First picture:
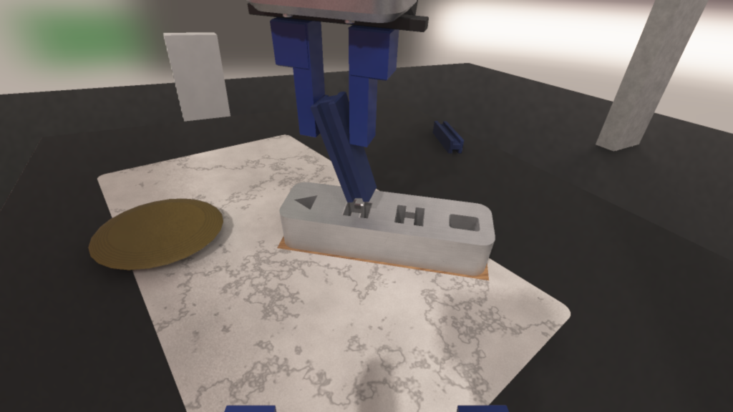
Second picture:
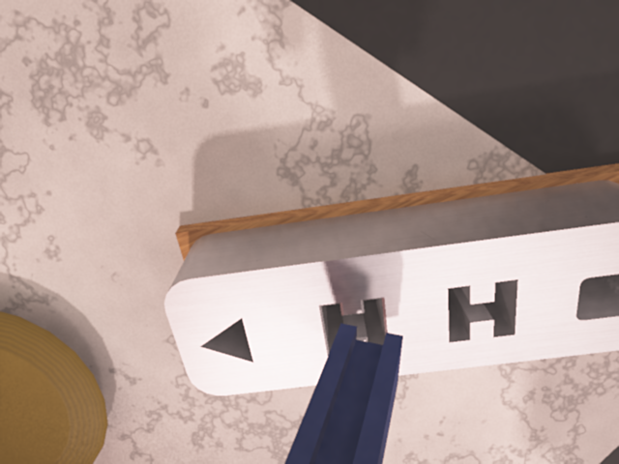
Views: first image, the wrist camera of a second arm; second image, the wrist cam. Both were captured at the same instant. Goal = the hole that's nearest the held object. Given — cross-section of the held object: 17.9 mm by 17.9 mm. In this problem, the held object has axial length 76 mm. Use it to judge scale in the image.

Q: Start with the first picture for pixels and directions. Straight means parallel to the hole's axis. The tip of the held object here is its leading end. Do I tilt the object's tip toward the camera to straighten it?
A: No.
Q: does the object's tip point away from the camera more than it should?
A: no
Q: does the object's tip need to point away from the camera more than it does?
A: yes
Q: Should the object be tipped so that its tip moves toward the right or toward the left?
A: Its tip should move toward the left.
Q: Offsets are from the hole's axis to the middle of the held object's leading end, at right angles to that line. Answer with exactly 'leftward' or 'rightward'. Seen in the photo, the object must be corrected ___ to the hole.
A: leftward
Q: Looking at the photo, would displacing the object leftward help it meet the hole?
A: Yes
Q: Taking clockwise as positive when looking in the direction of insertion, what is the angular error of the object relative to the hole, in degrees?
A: 9°
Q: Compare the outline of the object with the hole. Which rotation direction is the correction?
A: Counterclockwise
